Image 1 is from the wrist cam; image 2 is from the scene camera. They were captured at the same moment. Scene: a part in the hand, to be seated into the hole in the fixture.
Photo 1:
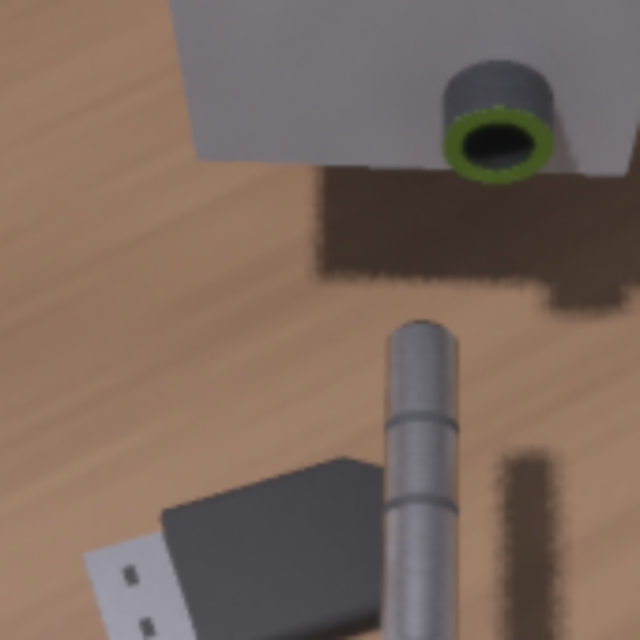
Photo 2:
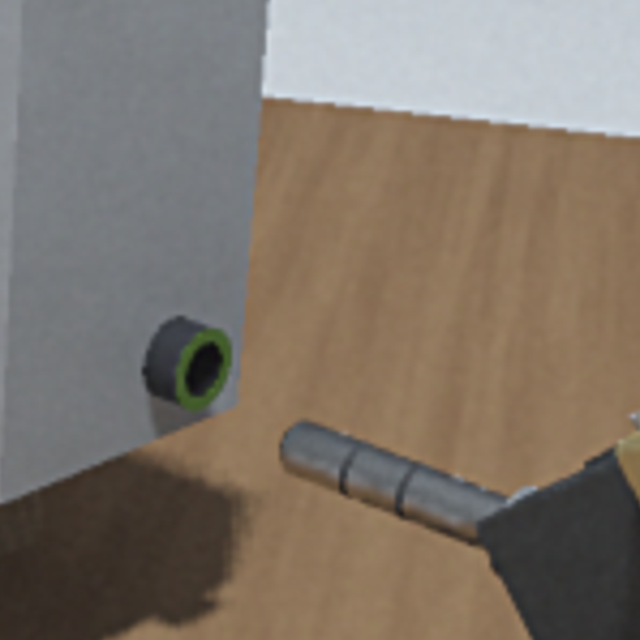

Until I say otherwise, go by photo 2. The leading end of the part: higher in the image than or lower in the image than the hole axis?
Lower

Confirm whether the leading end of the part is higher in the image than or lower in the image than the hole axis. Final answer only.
Lower

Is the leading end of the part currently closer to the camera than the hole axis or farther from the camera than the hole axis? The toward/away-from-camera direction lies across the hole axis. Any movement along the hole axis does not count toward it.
Closer

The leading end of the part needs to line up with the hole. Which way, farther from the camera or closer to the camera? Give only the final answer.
Farther
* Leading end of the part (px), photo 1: (422, 334)
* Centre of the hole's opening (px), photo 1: (498, 146)
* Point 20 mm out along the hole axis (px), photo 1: (499, 346)
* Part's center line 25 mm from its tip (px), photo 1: (420, 604)
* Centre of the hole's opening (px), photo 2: (203, 369)
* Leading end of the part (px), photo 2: (291, 444)
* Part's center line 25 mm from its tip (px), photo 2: (477, 516)
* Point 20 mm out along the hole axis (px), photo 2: (341, 422)
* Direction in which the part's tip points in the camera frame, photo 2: [-0.78, -0.29, 0.55]
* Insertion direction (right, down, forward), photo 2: [-0.78, -0.29, 0.55]
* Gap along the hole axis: 18.2 mm
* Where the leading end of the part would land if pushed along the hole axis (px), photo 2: (165, 394)
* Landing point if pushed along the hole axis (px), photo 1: (423, 153)

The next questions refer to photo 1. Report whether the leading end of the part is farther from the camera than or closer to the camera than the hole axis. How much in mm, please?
Farther, 0.9 mm

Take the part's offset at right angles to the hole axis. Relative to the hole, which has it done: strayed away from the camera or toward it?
away
